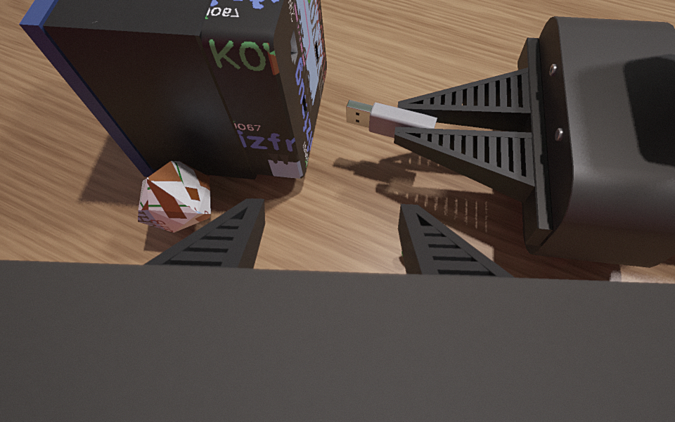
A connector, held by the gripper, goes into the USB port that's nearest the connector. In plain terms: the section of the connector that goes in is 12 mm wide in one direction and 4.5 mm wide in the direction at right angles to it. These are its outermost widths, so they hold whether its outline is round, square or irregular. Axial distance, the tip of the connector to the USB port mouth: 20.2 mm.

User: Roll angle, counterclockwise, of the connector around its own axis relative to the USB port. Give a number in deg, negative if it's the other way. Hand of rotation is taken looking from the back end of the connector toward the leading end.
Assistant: 0

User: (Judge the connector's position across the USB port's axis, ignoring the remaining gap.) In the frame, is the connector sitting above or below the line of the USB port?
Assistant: Below

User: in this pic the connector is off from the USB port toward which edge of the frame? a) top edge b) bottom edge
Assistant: b

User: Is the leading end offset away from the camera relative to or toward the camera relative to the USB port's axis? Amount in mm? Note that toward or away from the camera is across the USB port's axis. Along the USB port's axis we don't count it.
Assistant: Hard to tell from this view: probably between 1 mm away and 11 mm away. I'd look again from closer, or from another side.

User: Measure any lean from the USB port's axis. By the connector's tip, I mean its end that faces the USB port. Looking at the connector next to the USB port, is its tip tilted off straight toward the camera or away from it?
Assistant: Its tip is tilted off away from the camera.

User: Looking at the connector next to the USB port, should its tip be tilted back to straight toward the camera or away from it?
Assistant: Its tip should be tilted back toward the camera.
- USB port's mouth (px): [304, 106]
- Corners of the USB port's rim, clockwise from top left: [304, 93], [307, 110], [305, 118], [302, 101]
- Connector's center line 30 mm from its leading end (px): [408, 126]
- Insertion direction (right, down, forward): [-0.99, -0.10, 0.12]
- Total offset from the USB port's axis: 5 mm
